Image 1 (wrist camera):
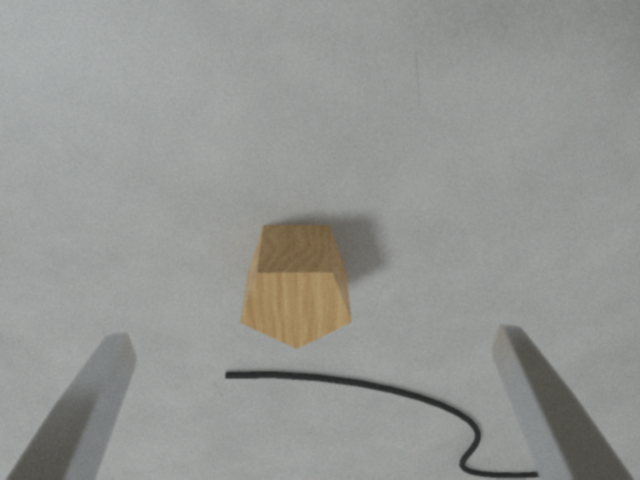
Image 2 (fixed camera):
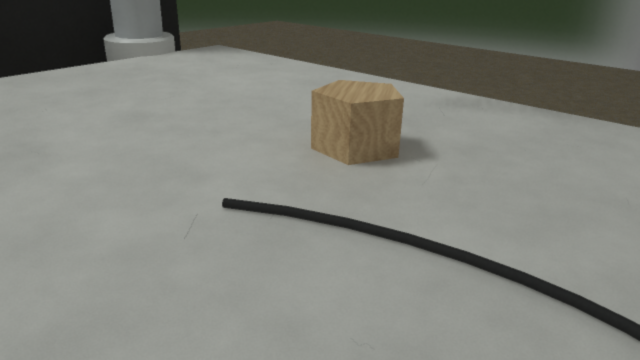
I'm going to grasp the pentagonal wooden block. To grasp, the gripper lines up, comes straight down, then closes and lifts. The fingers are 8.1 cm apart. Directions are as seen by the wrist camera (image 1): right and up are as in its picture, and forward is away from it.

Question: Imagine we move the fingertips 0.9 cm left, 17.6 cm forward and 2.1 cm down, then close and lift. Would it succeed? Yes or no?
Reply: No

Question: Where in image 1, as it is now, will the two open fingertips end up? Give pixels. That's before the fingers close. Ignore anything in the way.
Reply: (236, 313) and (370, 311)
